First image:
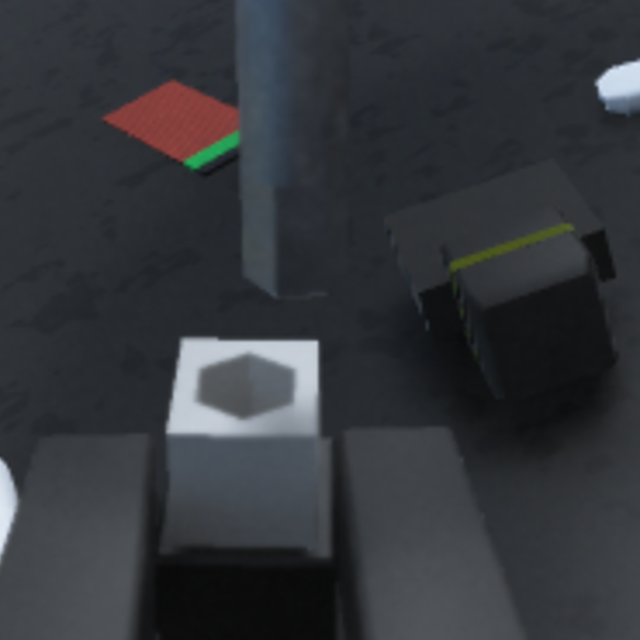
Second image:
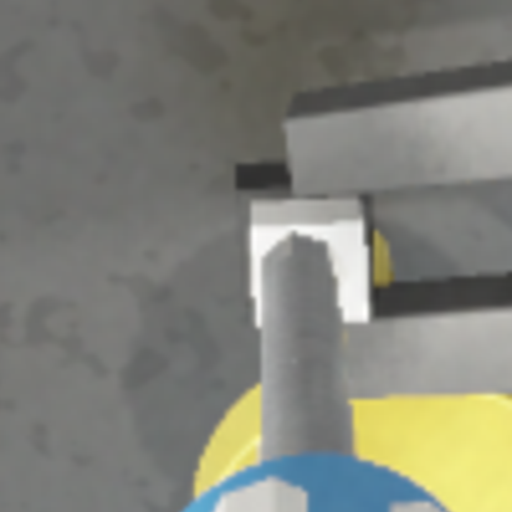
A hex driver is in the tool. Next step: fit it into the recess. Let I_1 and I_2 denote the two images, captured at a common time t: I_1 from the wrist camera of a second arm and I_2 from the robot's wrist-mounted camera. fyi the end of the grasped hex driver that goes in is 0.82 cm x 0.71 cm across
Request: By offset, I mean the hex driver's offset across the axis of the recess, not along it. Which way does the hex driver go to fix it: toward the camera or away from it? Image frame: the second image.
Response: Away from the camera, 4.1 mm.
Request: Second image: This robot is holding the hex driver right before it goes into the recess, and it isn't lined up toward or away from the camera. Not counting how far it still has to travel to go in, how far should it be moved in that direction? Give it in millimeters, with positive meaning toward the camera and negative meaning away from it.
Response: -4.1 mm
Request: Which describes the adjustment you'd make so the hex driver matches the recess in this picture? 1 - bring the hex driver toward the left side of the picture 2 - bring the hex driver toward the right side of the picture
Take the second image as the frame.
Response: 2
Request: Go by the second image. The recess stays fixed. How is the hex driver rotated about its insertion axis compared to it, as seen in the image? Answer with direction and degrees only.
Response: clockwise 20 degrees
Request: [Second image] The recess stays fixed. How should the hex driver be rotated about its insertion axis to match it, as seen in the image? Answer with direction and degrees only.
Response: counterclockwise 20 degrees
